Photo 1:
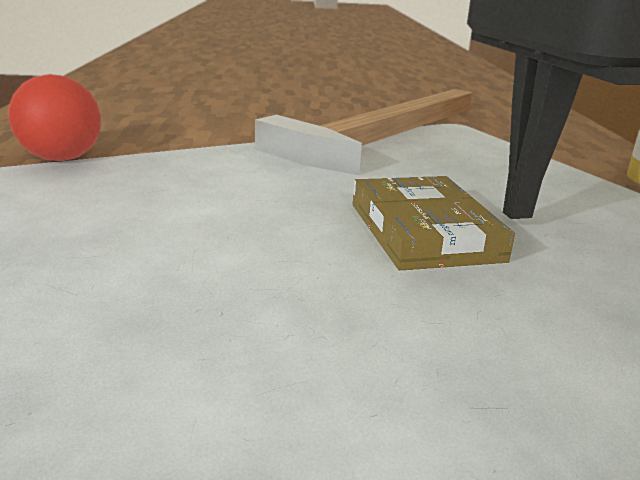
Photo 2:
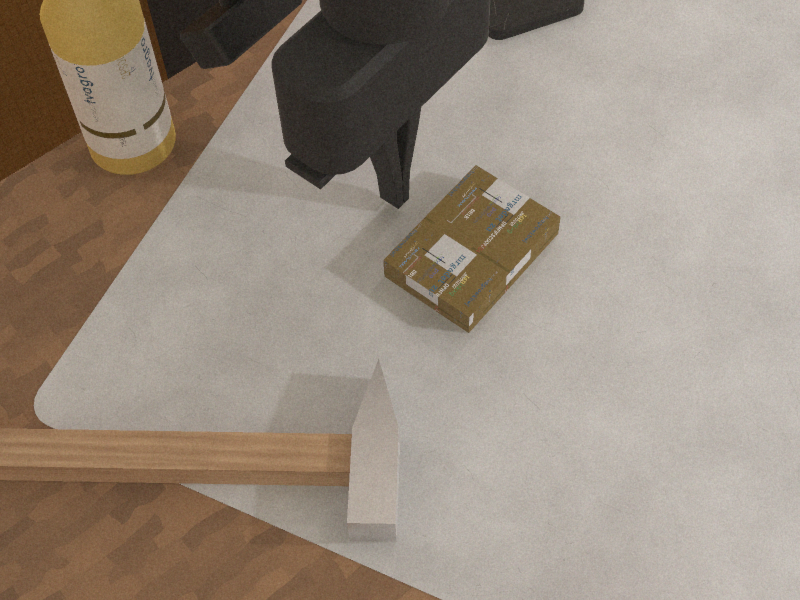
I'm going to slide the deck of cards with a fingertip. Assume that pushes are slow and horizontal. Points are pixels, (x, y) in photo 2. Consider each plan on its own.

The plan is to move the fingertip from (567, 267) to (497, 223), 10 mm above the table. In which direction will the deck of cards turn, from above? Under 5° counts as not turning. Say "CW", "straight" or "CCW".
CCW

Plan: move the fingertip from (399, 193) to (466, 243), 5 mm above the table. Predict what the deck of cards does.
It slides along with almost no turn.

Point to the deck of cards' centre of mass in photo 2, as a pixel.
(472, 246)
